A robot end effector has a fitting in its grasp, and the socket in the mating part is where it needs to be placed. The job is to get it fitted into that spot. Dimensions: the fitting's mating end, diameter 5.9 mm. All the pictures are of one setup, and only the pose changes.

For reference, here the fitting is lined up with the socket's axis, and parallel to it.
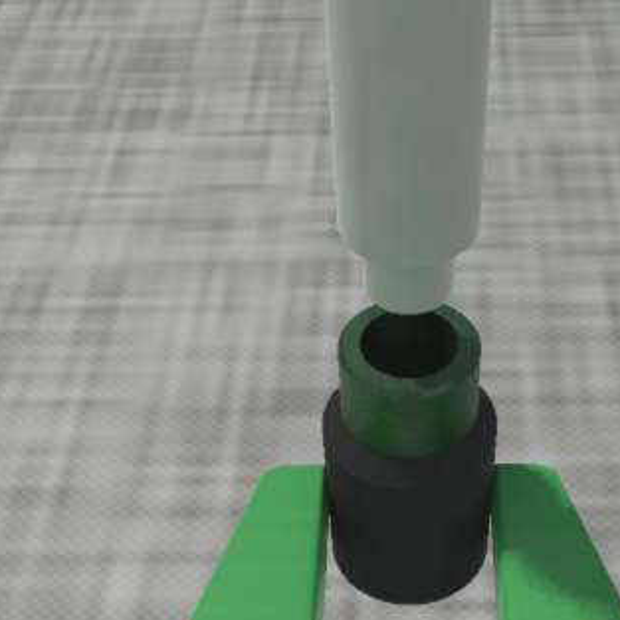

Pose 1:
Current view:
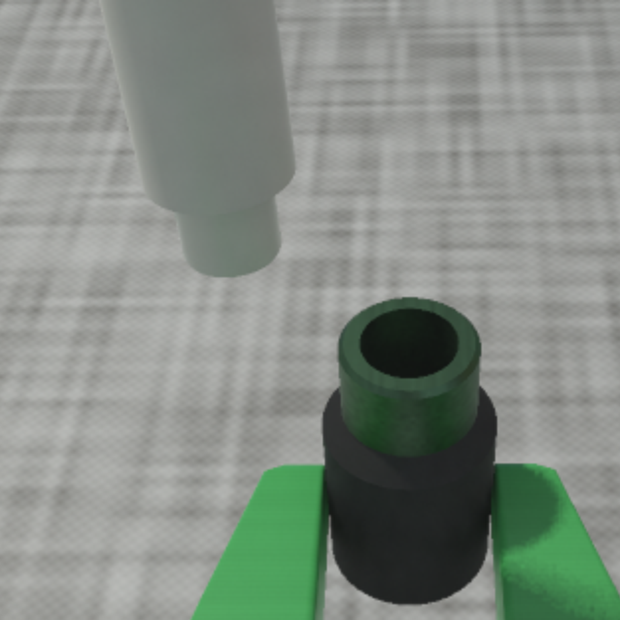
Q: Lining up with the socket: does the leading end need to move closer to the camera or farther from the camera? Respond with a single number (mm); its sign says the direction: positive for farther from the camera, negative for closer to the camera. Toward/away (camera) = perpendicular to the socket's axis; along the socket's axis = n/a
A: 2
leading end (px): [233, 250]
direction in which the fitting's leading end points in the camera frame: [0.07, 0.67, 0.73]

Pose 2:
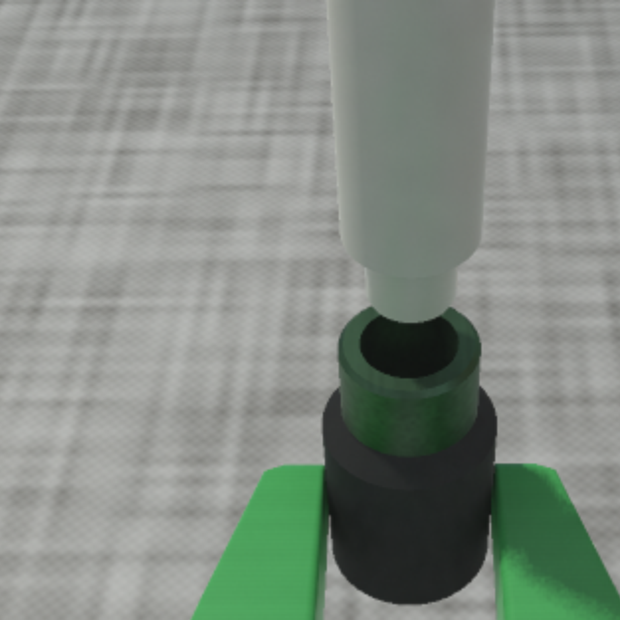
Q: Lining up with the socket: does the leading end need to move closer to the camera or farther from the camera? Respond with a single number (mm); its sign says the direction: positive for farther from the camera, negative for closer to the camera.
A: 0
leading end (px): [411, 292]
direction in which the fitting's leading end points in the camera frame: [0.02, 0.58, 0.81]

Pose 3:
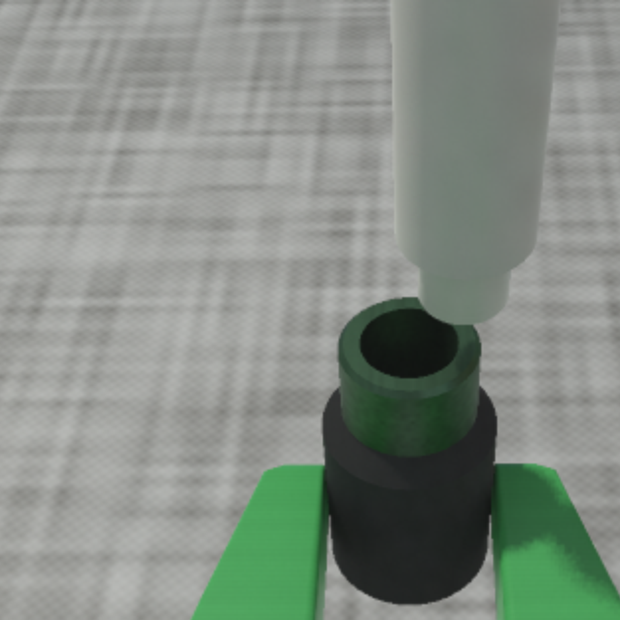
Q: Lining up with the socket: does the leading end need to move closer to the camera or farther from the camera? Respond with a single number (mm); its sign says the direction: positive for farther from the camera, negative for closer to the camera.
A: 0
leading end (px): [463, 294]
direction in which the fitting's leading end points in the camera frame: [0.02, 0.59, 0.81]

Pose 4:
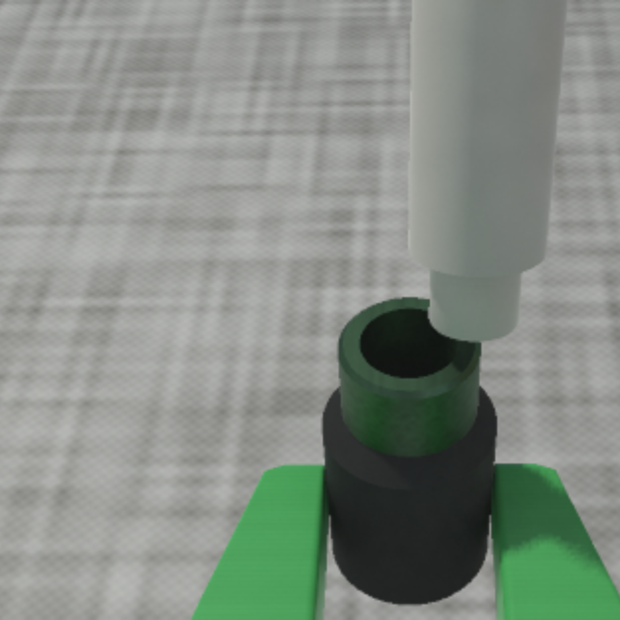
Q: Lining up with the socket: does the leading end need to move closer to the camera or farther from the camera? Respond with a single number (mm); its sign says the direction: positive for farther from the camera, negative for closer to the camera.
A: 0
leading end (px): [473, 321]
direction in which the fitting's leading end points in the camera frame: [0.00, 0.80, 0.61]
